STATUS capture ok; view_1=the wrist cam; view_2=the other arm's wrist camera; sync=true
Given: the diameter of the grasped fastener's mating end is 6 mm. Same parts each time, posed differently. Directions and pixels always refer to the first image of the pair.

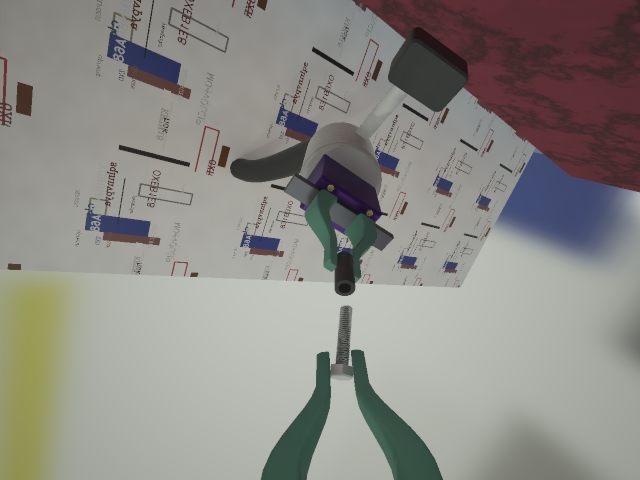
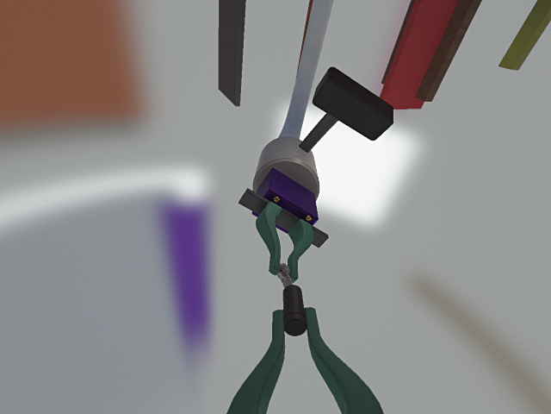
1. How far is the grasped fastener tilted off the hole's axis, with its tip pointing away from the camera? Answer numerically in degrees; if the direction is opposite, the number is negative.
-20
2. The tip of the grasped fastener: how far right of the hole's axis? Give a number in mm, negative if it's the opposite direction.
0.4
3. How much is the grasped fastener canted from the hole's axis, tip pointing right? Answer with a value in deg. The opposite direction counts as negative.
6
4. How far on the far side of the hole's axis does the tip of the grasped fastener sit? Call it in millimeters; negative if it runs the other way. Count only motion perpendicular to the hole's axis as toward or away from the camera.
3.1
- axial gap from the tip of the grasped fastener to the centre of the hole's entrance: 10.3 mm

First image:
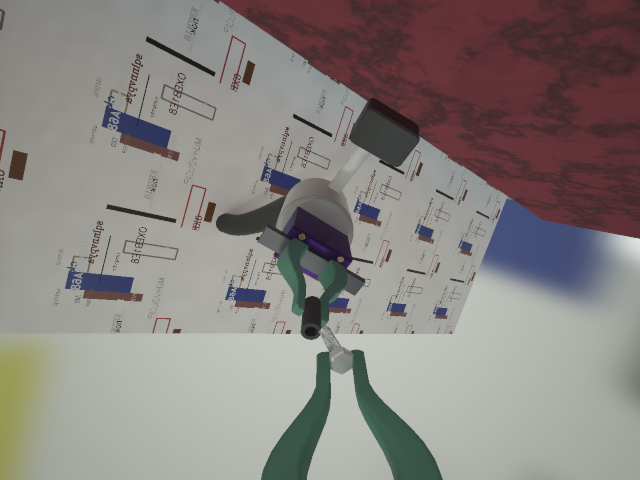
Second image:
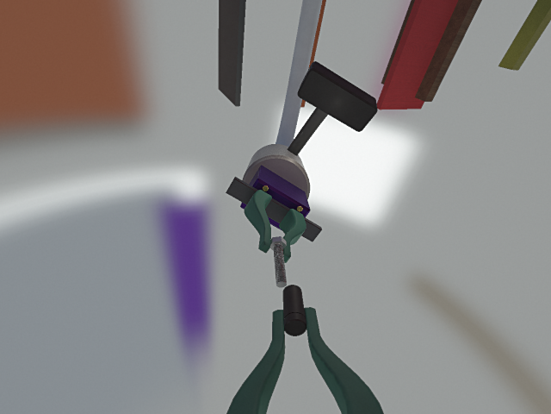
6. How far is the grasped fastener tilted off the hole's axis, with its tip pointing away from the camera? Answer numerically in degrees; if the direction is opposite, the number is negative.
16
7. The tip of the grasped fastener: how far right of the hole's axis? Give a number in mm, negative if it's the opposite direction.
7.1
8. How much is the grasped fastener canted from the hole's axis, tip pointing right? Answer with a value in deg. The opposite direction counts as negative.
-12
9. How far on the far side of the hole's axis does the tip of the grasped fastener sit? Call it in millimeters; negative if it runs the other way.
-1.2
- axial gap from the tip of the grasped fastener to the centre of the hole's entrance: 1.1 mm

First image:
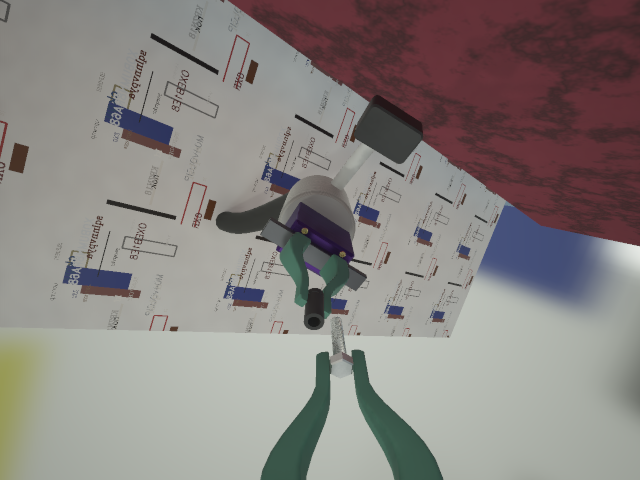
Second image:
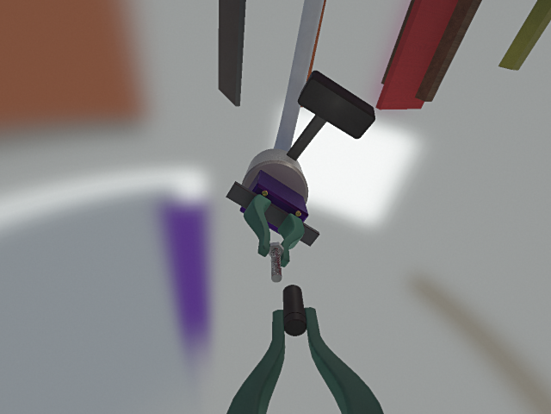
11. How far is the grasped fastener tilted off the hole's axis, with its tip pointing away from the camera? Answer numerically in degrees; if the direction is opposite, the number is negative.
0
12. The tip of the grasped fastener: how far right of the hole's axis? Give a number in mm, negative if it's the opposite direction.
11.1
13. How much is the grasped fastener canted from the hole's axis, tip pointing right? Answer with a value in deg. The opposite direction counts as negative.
-2
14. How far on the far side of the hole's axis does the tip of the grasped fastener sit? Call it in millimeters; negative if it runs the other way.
-2.3
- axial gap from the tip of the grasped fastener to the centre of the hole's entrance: 2.5 mm

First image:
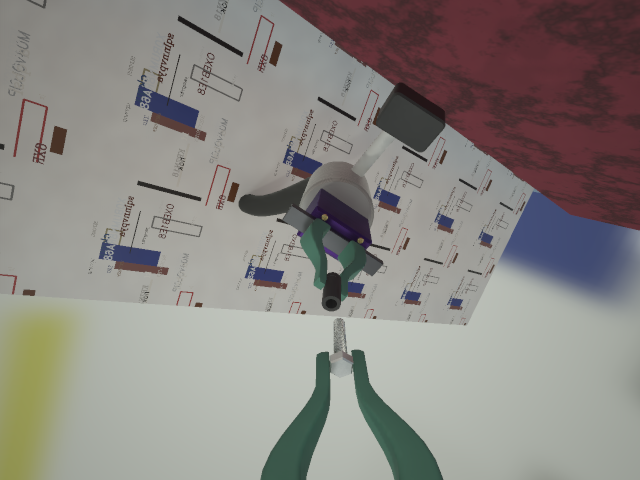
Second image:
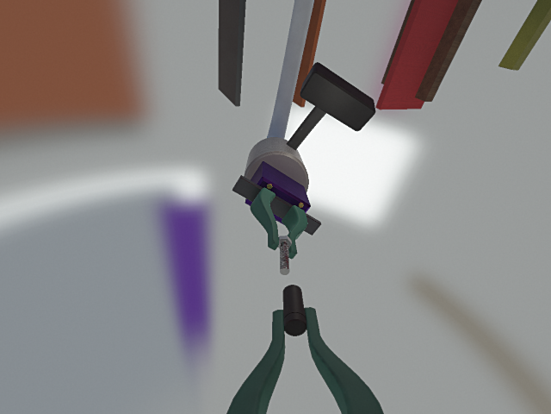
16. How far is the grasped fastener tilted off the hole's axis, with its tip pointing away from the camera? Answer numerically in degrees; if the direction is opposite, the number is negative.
6
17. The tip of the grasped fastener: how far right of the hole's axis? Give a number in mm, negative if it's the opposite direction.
4.5
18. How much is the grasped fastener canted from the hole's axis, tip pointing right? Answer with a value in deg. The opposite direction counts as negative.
-3
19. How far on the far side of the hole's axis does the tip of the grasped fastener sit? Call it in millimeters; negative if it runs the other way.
-0.6
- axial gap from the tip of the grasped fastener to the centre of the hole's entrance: 15.4 mm

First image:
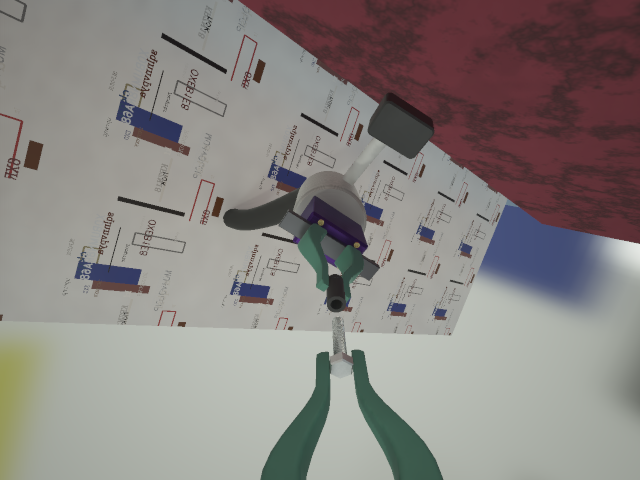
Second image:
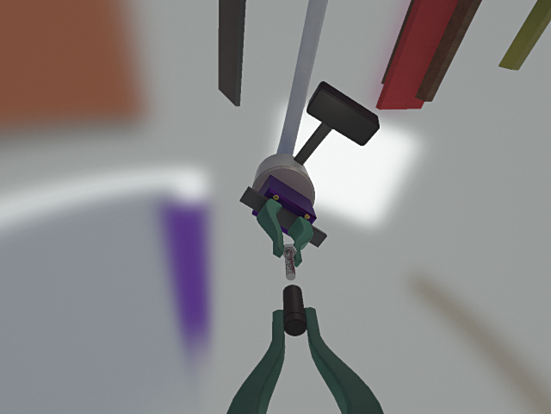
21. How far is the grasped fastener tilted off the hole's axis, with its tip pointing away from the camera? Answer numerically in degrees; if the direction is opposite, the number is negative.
0
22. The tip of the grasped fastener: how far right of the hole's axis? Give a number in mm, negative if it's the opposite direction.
0.0
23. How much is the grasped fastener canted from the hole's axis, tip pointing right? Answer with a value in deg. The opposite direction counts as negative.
0
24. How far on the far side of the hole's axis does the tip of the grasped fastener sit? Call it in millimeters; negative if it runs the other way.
0.0
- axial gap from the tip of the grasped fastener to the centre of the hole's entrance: 14.0 mm
